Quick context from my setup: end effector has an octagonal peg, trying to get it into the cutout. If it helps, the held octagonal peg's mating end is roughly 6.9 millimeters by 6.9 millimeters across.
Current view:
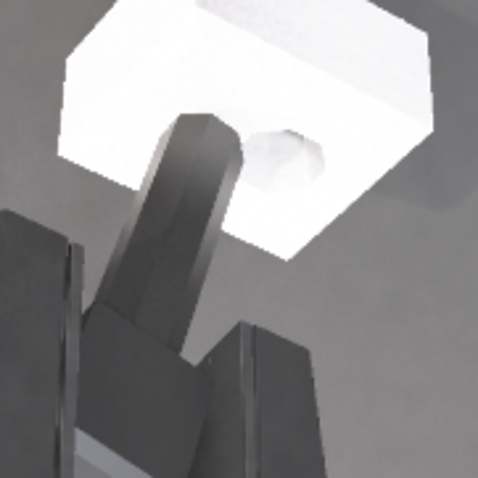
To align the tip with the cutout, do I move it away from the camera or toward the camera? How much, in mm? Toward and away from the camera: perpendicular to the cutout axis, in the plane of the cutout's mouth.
4 mm away
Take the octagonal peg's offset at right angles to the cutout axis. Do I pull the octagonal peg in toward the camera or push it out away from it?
Push it out away from the camera, 4 mm.
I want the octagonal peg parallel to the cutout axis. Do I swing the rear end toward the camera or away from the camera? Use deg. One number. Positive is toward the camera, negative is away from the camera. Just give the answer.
-14.2
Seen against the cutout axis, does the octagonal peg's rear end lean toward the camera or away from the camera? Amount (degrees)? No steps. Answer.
14.2° toward
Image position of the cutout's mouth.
(279, 164)
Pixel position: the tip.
(202, 147)
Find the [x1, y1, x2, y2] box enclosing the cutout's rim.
[231, 131, 325, 195]
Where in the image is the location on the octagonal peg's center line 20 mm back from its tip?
(152, 284)
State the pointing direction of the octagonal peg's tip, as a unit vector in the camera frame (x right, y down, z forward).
[0.13, -0.57, 0.81]
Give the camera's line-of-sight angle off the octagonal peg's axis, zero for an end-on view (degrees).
34.2
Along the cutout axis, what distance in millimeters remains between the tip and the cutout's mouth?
2 mm
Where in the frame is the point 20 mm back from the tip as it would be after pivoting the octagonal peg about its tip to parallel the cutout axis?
(196, 332)
